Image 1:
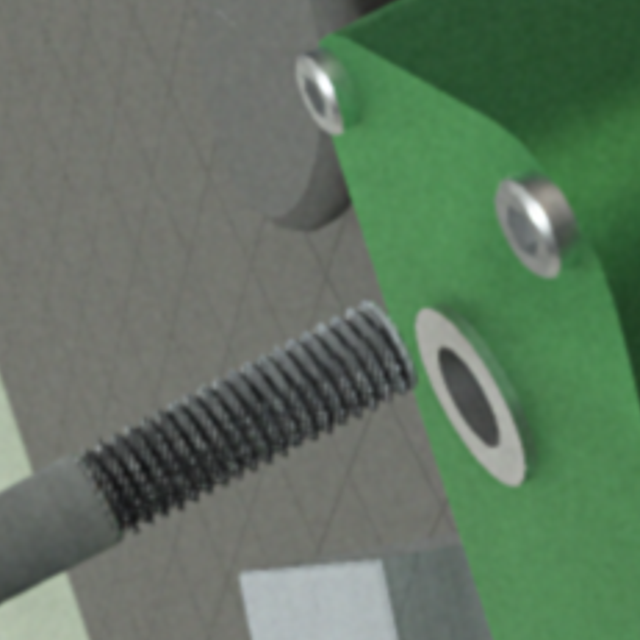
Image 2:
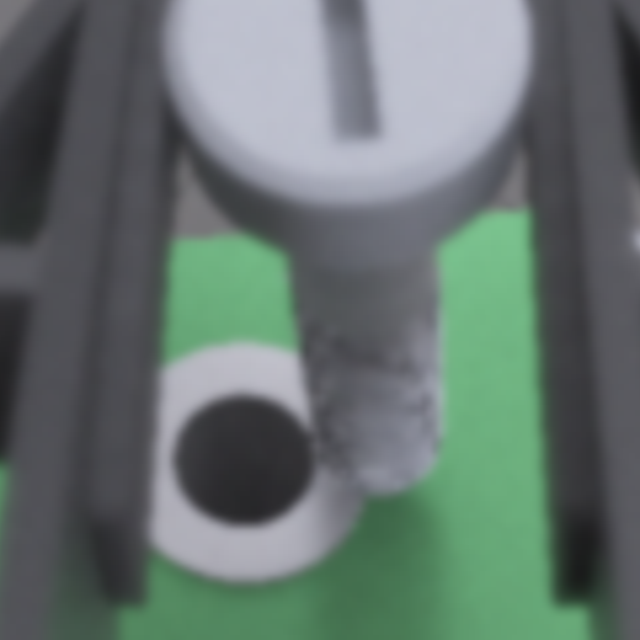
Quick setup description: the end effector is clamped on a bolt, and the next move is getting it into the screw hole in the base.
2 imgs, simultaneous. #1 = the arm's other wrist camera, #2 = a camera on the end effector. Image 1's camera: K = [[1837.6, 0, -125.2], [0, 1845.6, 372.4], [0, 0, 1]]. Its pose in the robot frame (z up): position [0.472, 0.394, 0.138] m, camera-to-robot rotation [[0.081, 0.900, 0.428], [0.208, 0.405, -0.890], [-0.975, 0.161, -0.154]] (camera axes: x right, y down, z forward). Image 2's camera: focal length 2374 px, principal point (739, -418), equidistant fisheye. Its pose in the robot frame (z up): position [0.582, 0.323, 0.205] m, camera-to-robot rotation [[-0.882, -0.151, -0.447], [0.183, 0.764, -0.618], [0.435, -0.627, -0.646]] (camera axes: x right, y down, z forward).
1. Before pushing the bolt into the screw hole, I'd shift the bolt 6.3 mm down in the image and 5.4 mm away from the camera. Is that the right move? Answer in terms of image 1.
Yes. It's already straight, so go ahead.
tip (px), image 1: (392, 343)
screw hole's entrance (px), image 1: (468, 397)
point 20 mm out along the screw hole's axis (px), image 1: (242, 509)
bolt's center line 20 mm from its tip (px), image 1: (161, 464)
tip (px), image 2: (377, 435)
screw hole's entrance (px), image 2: (244, 459)
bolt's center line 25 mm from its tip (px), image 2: (364, 273)
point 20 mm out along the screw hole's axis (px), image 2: (223, 341)
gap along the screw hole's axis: 4.8 mm
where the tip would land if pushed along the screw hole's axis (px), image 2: (378, 460)
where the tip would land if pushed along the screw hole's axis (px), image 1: (447, 316)
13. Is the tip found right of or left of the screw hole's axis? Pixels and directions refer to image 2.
right
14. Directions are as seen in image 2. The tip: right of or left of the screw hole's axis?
right
